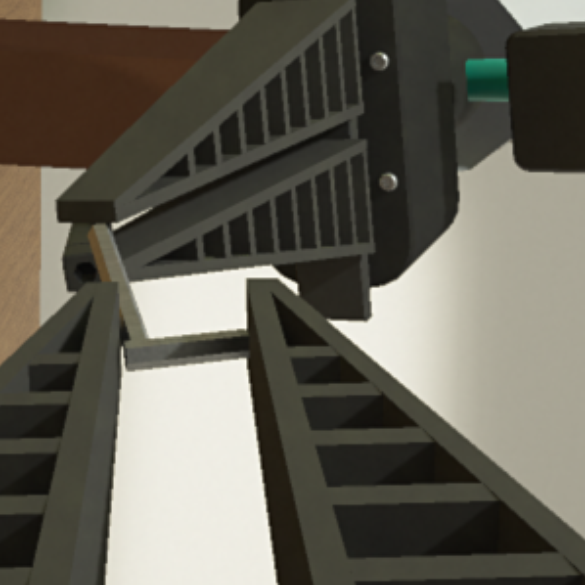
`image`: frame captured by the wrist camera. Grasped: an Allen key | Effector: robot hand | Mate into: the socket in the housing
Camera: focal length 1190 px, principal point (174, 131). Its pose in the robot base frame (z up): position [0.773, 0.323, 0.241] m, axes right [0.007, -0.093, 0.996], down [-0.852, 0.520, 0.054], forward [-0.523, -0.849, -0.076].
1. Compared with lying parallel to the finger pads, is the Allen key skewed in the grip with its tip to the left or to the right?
left
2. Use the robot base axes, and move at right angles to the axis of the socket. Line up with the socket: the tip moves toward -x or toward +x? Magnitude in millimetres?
-x, 10.7 mm
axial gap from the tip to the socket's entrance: 13.4 mm
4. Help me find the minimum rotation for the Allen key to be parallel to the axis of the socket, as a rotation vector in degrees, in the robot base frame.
[-10, 4, -5]
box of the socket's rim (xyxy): [73, 261, 97, 283]
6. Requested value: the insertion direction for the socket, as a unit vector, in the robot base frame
[-0.33, -0.94, -0.09]
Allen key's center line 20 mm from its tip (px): (117, 286)
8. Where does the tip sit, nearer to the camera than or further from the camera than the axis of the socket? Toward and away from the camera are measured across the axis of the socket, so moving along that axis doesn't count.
nearer
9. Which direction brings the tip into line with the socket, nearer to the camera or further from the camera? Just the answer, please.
further
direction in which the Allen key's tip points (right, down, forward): [-0.19, -0.31, 0.93]
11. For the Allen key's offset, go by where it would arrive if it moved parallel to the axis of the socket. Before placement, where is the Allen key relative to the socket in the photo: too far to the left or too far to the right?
It's too far to the right.
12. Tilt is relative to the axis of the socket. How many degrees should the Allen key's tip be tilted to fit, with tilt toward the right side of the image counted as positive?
12°
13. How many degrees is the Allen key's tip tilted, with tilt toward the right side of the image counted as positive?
-12°
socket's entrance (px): (85, 272)
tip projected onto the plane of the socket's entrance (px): (103, 210)
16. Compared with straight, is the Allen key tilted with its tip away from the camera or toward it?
It's tilted with its tip toward the camera.
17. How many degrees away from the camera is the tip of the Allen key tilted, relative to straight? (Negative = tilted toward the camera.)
-4°
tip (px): (99, 233)
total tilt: 12°
